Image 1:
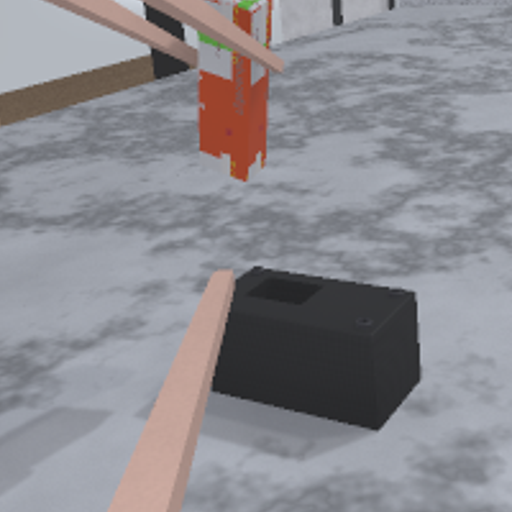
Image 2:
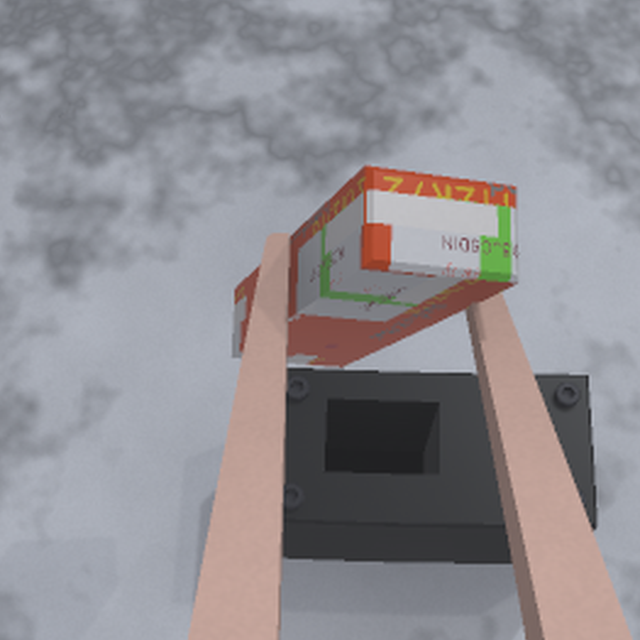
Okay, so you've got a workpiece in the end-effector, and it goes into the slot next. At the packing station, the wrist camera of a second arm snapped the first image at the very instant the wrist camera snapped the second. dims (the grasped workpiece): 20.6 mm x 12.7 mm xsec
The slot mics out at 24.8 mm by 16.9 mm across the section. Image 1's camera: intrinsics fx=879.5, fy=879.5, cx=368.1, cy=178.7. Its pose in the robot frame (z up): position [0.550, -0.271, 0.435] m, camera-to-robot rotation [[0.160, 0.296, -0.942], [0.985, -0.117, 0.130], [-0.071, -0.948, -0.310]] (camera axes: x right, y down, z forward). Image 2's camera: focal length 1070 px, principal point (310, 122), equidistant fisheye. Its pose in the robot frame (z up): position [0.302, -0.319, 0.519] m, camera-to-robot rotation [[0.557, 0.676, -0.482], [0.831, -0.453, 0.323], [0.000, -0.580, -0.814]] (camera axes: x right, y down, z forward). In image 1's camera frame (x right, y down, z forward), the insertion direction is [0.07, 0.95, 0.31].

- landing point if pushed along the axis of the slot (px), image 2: (291, 415)
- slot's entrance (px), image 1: (284, 290)
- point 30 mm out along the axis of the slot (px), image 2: (392, 386)
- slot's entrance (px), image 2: (382, 436)
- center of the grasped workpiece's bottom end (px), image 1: (232, 166)
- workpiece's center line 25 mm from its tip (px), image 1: (233, 110)
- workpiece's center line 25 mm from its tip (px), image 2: (330, 300)
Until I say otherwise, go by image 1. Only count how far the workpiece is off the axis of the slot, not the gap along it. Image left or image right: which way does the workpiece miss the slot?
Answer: Image left
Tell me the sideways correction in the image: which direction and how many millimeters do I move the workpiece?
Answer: Right, 14 mm
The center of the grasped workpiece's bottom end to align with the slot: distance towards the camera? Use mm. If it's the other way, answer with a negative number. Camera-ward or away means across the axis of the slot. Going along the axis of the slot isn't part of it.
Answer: 15
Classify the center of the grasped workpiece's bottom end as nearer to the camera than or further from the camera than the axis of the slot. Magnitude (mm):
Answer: 15 mm further
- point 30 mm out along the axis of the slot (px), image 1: (276, 215)
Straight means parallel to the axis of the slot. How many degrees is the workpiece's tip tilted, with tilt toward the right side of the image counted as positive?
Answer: -7°
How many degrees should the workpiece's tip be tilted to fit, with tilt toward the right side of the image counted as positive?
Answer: 7°
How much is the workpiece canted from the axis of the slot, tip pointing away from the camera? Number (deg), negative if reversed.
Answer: 21
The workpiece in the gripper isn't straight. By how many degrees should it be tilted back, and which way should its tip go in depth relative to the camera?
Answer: 21°, tip toward the camera
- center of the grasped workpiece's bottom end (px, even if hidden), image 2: (287, 329)
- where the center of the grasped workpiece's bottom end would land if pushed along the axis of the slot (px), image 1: (246, 278)
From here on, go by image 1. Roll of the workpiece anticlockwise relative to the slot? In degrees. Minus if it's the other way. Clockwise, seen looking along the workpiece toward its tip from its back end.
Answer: 3
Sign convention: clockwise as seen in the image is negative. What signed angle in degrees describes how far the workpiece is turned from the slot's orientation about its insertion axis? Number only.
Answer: 3
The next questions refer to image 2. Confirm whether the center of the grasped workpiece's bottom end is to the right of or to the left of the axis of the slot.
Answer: left
